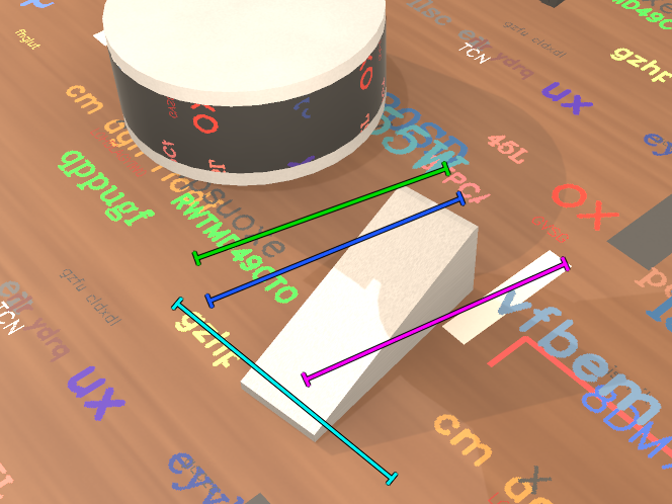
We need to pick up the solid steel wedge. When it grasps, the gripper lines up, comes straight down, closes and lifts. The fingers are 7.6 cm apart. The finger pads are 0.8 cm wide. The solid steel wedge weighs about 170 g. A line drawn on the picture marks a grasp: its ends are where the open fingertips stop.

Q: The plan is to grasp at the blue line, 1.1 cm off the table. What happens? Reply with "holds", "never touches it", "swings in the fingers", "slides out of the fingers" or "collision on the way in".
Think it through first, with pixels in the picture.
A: Open fingertips: (209, 300) and (460, 198)
Way in: clear.
The fingers overlap it by 1.3 cm from their tips.
They meet a corner or a slope.
That's too steep for friction to hold.
Answer: slides out of the fingers
